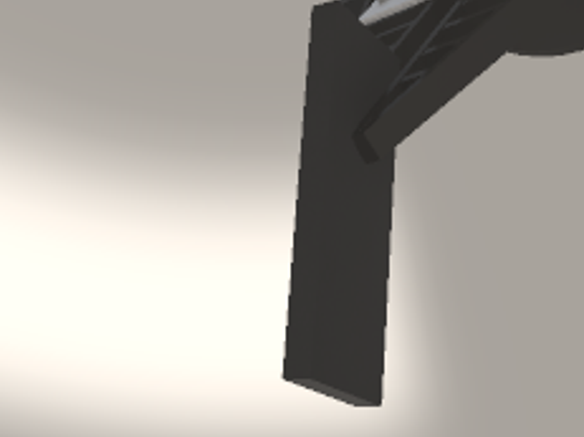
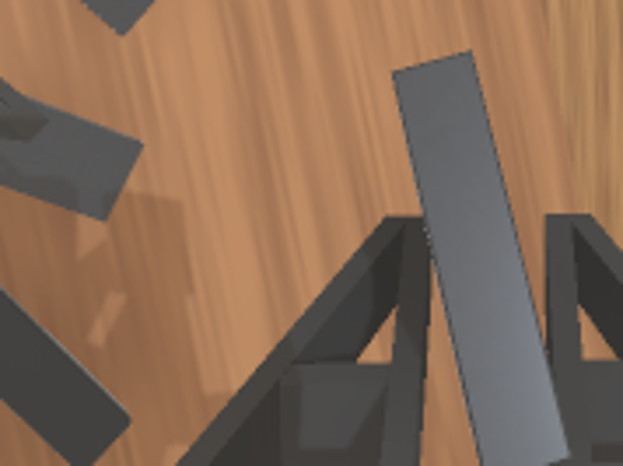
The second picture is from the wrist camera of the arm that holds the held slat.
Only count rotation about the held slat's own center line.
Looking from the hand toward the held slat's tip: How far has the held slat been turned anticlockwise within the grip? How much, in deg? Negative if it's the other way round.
15
